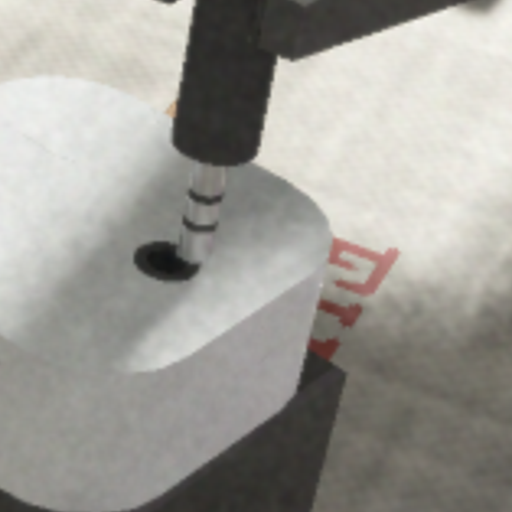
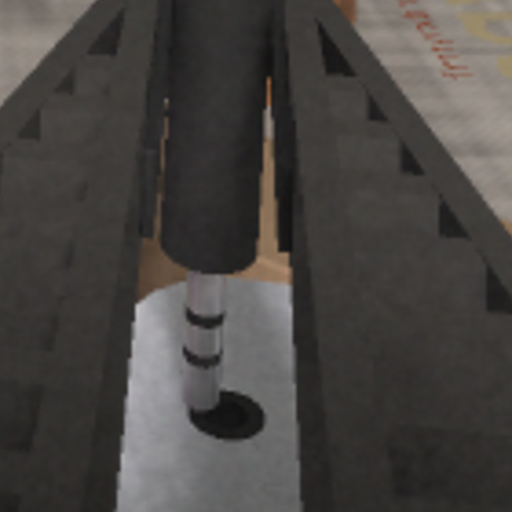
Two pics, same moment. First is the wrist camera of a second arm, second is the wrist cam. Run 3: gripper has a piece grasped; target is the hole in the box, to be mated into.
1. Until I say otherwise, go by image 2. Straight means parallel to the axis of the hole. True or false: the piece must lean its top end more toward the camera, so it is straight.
False
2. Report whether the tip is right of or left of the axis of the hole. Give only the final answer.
left
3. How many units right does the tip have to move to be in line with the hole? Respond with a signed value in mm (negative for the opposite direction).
2.5
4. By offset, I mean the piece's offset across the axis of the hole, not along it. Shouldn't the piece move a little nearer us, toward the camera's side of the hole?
No
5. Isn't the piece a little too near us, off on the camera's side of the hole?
Yes
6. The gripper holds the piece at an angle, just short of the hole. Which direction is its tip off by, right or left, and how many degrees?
Left, 2 degrees
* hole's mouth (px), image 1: (166, 261)
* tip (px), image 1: (193, 257)
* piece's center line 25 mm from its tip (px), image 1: (232, 47)
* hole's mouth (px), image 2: (226, 415)
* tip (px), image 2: (199, 402)
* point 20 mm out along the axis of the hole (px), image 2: (232, 185)
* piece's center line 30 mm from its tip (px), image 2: (218, 66)
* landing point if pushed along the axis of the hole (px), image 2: (199, 418)
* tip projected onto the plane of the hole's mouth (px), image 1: (191, 268)
